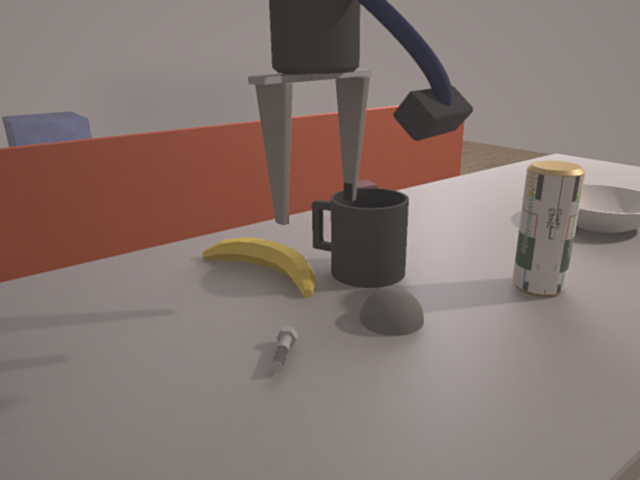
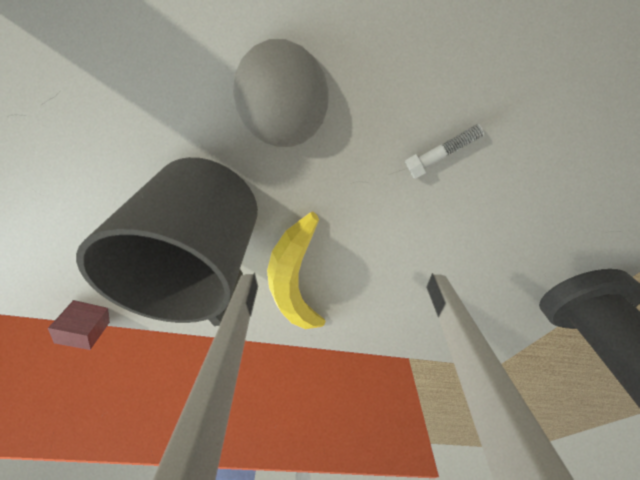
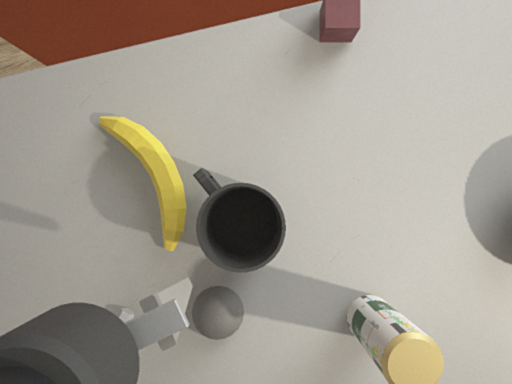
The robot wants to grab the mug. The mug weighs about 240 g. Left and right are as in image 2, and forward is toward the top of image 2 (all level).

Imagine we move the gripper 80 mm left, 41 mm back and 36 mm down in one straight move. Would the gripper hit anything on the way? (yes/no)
no

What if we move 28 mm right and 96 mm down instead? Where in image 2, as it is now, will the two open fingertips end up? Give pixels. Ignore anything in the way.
(315, 186) and (425, 186)

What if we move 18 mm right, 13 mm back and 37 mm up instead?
(287, 367) and (490, 369)

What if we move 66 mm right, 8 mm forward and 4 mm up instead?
(393, 275) and (579, 275)

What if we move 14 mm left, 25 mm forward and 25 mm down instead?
(232, 210) and (399, 210)

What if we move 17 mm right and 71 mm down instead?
(300, 203) and (421, 203)

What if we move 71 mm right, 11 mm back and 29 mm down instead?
(384, 255) and (525, 256)

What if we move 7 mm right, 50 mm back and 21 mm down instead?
(285, 303) and (409, 304)
